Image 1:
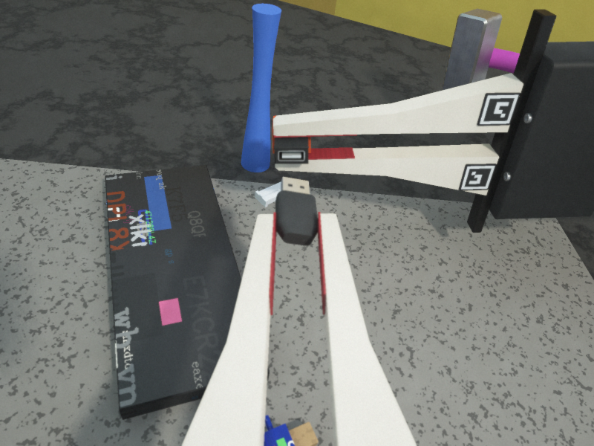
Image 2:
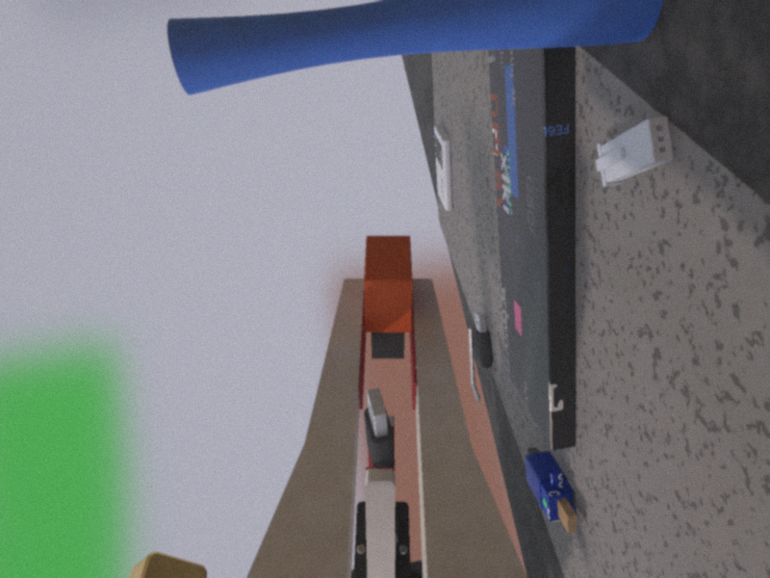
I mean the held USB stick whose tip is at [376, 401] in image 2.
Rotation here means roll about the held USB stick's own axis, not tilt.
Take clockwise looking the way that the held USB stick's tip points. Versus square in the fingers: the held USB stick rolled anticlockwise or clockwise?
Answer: clockwise

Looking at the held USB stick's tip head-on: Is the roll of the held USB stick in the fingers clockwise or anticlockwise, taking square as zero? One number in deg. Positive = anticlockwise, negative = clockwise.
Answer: 14

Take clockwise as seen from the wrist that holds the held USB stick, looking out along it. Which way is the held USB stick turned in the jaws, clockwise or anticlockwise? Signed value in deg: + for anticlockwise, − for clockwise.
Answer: -14

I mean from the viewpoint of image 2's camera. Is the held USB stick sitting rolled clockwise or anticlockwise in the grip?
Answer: anticlockwise
